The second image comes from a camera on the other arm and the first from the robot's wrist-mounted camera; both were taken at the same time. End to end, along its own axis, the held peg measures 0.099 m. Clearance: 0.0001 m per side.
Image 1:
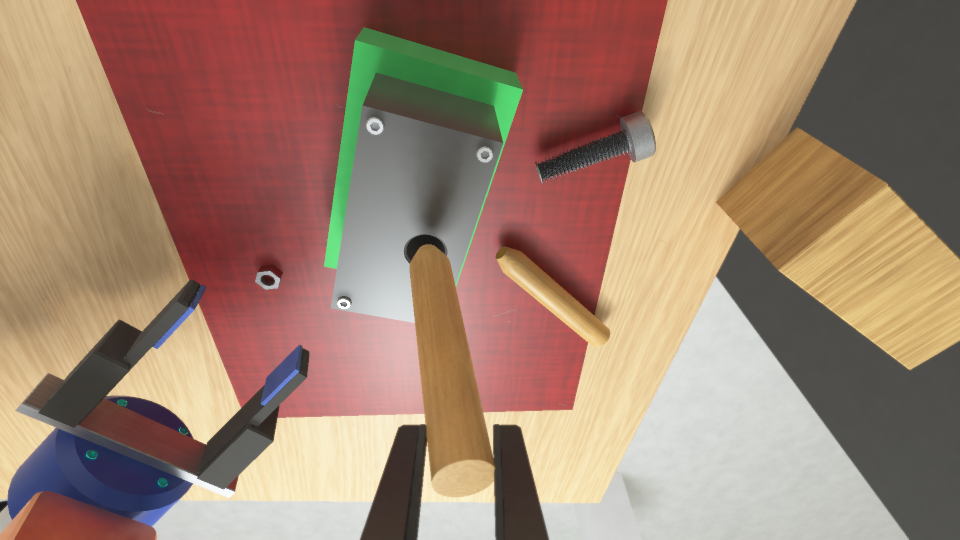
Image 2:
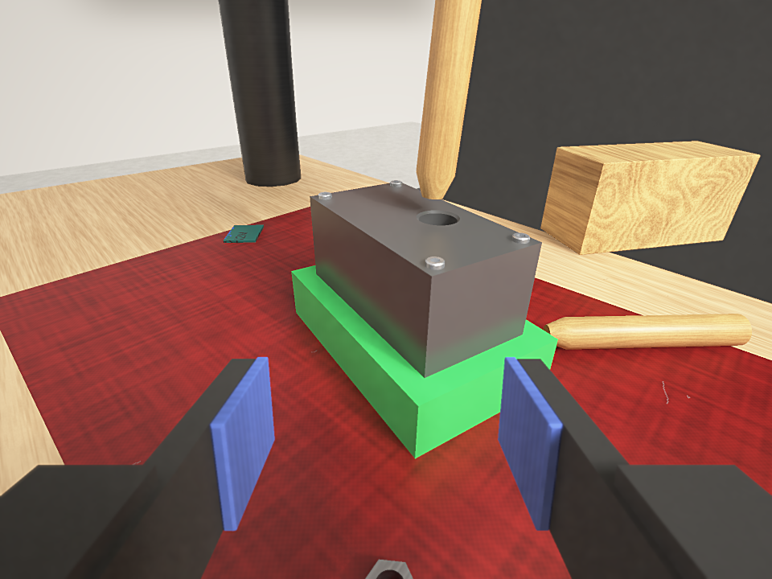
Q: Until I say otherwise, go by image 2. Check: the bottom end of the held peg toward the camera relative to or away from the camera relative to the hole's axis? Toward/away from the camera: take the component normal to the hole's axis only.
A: away
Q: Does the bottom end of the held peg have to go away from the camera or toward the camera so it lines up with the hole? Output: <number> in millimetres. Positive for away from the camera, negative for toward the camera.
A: -3.8
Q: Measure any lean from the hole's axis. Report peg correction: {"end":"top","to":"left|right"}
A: {"end":"top","to":"left"}
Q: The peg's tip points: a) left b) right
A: a
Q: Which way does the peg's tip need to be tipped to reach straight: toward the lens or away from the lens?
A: Away from the lens, by 6°.
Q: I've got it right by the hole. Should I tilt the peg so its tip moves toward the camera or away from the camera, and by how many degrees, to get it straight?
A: Tip away from the camera, 6°
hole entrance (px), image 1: (425, 252)
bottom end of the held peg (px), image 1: (427, 253)
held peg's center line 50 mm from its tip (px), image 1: (441, 340)
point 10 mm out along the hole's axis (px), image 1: (424, 266)
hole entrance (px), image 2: (438, 217)
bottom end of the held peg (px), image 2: (432, 197)
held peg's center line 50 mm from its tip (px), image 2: (450, 62)
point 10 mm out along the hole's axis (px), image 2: (439, 194)
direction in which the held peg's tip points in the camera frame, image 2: [-0.09, 0.90, 0.42]
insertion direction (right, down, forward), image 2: [-0.01, 0.86, 0.50]
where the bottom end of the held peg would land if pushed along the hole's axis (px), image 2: (431, 214)
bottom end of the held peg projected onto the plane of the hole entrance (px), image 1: (428, 243)
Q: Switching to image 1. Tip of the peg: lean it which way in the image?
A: Right
